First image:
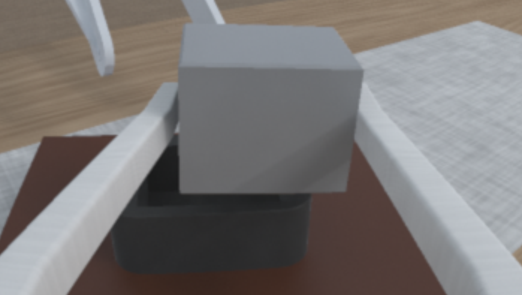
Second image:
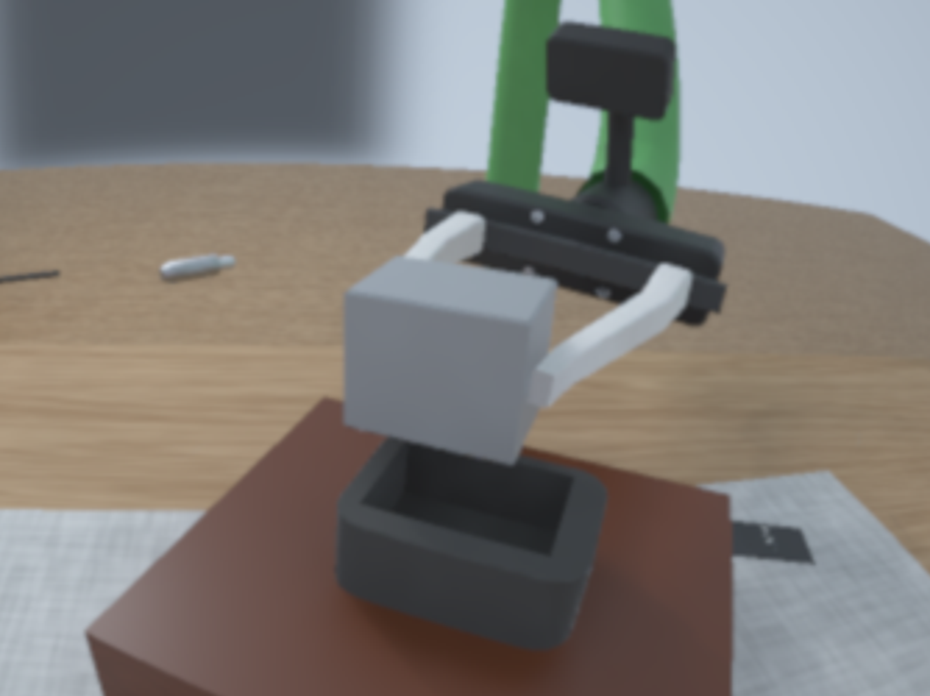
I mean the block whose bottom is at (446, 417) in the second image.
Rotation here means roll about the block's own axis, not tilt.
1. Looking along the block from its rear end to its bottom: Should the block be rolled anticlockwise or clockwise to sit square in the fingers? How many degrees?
7.0° clockwise
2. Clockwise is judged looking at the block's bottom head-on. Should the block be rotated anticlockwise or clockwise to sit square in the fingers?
Anticlockwise
